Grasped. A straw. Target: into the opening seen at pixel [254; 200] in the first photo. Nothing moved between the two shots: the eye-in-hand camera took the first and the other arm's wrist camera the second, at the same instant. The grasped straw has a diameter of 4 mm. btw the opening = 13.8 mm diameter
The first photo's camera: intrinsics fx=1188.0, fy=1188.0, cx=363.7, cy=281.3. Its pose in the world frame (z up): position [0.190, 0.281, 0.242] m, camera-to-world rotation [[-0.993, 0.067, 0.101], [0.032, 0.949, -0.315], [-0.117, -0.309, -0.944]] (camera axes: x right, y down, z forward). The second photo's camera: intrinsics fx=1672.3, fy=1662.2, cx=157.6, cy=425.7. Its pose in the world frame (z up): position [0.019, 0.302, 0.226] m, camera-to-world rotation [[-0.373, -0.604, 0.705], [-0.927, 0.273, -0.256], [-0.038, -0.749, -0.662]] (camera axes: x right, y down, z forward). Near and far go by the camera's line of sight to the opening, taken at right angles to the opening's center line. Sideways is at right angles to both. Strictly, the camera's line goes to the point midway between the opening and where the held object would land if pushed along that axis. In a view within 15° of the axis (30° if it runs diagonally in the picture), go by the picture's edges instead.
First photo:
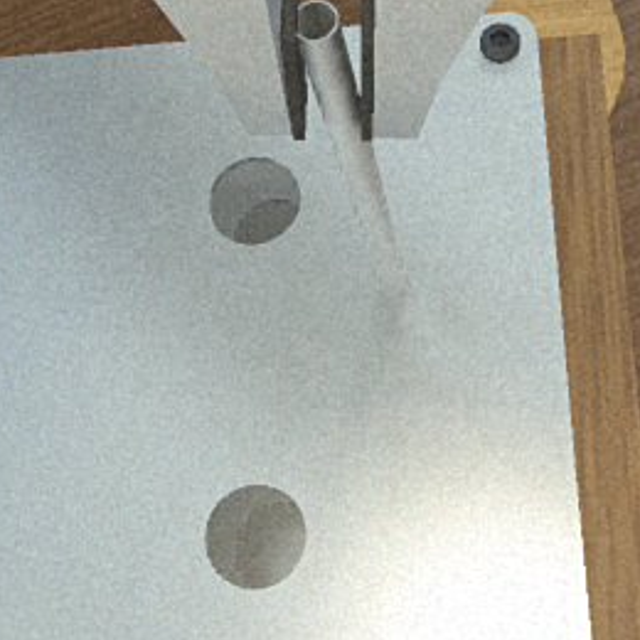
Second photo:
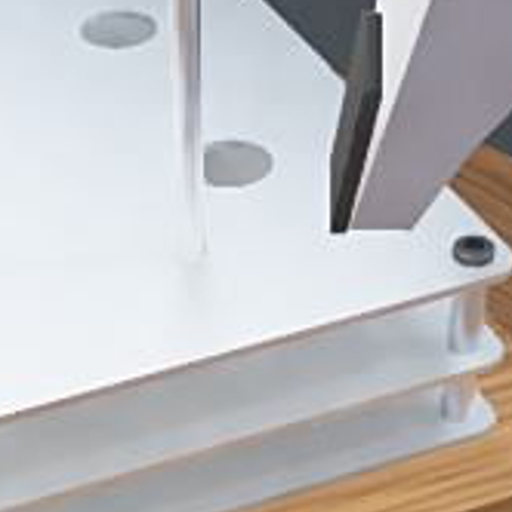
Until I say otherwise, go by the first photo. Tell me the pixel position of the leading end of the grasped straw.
(395, 286)
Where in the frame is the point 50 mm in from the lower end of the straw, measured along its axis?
(349, 134)
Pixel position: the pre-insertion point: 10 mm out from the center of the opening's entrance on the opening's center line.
(239, 173)
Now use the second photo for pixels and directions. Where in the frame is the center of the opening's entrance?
(229, 163)
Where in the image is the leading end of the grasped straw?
(192, 253)
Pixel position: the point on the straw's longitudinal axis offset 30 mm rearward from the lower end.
(186, 70)
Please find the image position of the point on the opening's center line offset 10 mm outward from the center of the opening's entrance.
(228, 107)
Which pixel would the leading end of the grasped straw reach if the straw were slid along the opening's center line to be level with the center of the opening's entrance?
(192, 254)
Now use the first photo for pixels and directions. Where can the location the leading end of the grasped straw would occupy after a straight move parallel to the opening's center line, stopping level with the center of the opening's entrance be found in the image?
(395, 286)
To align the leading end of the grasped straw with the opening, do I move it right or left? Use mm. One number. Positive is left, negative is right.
13.5
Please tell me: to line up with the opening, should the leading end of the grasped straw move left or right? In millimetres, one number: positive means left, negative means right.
13.5
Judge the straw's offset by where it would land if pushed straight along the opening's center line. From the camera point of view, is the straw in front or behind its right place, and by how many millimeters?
In front, 20.9 mm
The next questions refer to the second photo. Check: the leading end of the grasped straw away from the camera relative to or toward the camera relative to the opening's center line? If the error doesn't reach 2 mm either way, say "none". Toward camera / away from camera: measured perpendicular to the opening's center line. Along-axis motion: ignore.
Toward
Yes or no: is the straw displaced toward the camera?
Yes
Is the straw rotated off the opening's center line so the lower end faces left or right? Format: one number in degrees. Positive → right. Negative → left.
0
